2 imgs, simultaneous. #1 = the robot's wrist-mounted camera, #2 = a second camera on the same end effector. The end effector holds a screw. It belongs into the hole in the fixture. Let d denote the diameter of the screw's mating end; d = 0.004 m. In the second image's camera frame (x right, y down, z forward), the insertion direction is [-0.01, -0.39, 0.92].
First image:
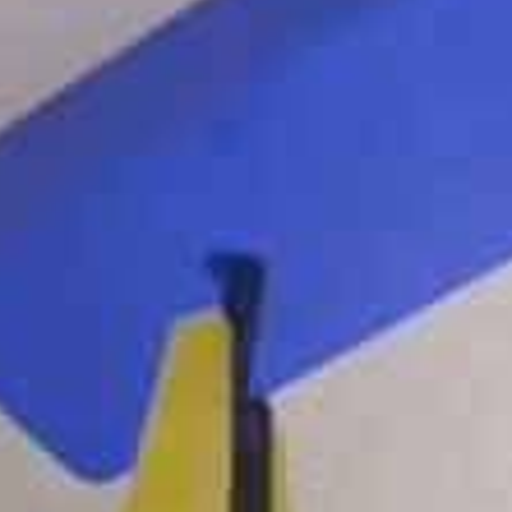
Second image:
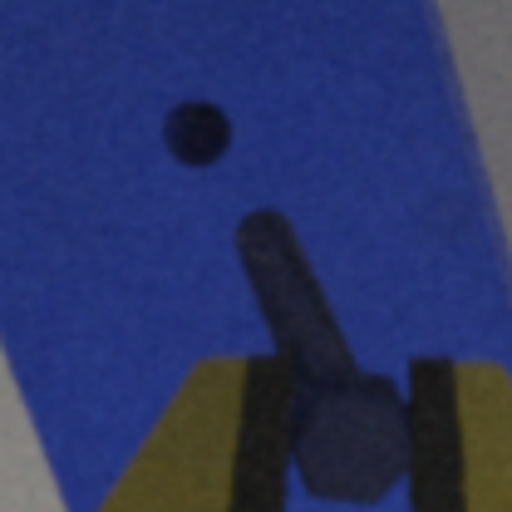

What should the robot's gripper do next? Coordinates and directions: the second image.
Tilt the screw's back end 10.6 degrees left, pivoting on its leading end. Move the screw 5.5 mm left and 3.5 mm closer to the camera. Then guide it straight in.
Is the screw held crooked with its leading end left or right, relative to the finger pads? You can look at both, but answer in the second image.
Left
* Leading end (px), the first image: (247, 268)
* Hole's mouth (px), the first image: (226, 267)
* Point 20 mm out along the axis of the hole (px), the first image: (219, 389)
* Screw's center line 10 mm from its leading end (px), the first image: (239, 315)
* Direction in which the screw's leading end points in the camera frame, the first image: [-0.03, -0.37, 0.93]
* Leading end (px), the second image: (263, 236)
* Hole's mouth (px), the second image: (196, 133)
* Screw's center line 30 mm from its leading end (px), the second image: (345, 426)
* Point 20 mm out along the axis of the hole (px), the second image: (172, 230)
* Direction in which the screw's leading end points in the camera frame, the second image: [-0.19, -0.39, 0.90]
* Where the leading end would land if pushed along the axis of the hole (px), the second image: (268, 198)
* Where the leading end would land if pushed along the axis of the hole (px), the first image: (249, 223)
